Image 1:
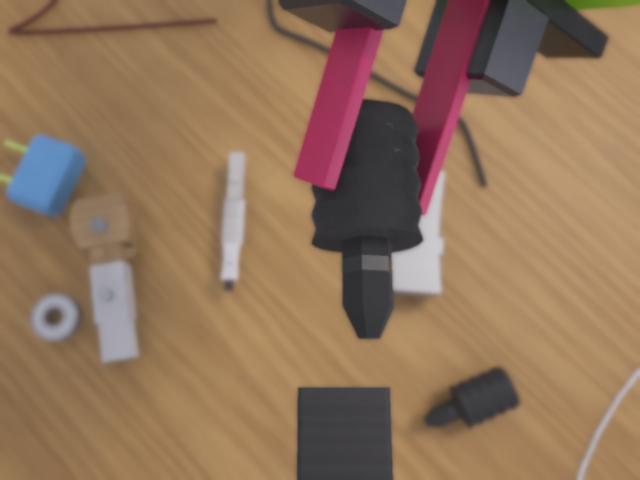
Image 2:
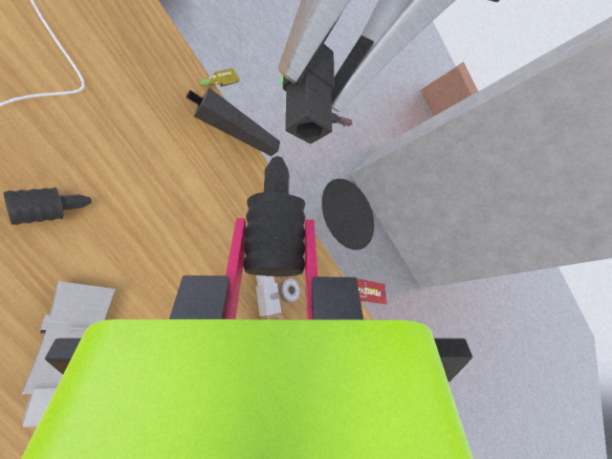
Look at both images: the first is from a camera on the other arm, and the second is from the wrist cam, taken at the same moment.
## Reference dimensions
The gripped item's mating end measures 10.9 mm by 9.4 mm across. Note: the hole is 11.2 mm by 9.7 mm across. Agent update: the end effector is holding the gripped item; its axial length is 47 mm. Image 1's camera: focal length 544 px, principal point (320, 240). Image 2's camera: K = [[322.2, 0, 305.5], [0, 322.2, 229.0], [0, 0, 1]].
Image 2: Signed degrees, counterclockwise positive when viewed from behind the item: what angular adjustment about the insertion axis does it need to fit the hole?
-16

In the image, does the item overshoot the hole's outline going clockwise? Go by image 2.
No.

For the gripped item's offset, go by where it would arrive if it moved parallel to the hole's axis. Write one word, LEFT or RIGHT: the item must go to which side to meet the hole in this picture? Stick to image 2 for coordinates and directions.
RIGHT

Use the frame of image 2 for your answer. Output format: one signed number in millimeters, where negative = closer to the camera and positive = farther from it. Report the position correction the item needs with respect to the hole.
-6.6
